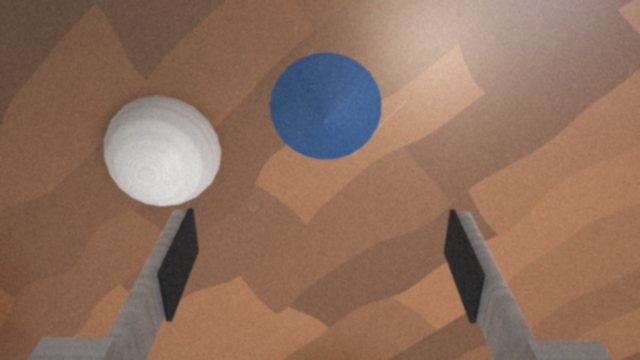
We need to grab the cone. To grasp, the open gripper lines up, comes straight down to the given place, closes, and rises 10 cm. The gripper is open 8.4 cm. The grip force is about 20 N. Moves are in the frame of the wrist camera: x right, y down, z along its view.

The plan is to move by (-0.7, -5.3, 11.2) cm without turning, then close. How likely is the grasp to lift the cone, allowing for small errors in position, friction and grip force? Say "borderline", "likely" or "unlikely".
unlikely

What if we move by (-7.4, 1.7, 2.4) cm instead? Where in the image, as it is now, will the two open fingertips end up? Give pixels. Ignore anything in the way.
(21, 268) and (239, 269)

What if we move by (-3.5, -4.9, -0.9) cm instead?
(78, 77) and (343, 78)
